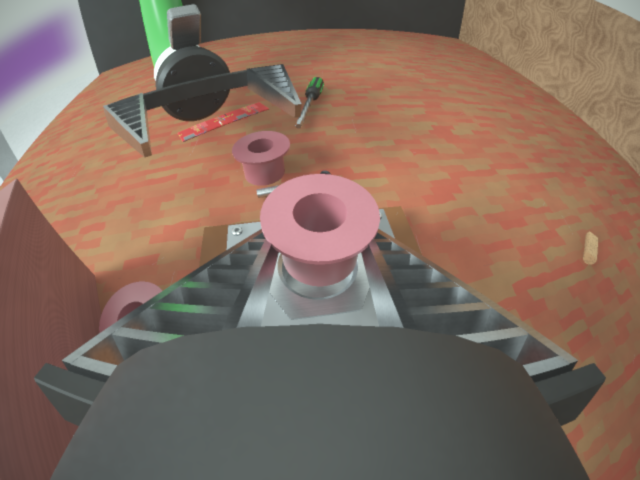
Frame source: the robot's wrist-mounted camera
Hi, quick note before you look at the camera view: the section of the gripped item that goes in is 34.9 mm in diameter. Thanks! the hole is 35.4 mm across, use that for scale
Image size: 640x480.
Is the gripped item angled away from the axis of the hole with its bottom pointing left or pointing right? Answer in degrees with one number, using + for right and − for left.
0.0

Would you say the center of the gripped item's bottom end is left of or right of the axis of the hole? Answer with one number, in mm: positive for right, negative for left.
+1.1

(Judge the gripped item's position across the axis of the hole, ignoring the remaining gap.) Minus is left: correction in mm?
-1.1 mm
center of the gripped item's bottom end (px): (320, 253)
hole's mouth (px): (317, 263)
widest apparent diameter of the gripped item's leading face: 75 px
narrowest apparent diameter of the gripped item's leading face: 60 px
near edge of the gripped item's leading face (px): (320, 286)
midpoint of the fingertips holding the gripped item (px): (320, 232)
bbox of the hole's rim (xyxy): [281, 235, 353, 295]
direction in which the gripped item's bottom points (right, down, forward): [0.00, 0.63, 0.78]
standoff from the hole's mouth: 7.9 mm
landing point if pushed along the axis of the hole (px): (320, 263)
